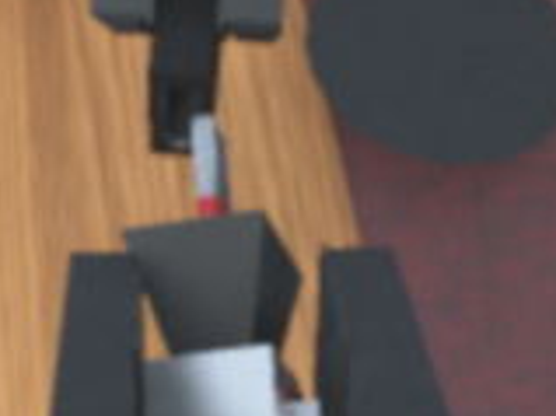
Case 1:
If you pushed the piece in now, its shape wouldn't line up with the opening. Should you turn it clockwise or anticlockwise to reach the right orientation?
Turn it clockwise.
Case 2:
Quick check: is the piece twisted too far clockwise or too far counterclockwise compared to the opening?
counterclockwise
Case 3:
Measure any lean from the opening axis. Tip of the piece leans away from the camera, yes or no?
No
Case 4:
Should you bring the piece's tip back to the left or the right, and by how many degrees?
The right, 9°
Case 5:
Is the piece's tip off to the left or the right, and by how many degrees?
The left, 9°
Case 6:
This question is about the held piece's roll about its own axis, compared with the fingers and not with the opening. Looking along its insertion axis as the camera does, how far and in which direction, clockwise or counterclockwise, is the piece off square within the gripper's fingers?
It's 16° counterclockwise off square in the fingers.
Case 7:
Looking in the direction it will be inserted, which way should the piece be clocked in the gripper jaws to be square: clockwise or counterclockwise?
Clockwise
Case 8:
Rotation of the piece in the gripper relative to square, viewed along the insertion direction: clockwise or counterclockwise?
Counterclockwise
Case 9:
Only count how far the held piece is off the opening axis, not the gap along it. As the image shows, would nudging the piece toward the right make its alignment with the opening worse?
Yes
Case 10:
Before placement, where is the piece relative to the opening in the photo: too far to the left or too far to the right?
It's too far to the right.
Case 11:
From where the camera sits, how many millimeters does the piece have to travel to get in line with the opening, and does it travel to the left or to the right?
3.4 mm, to the left
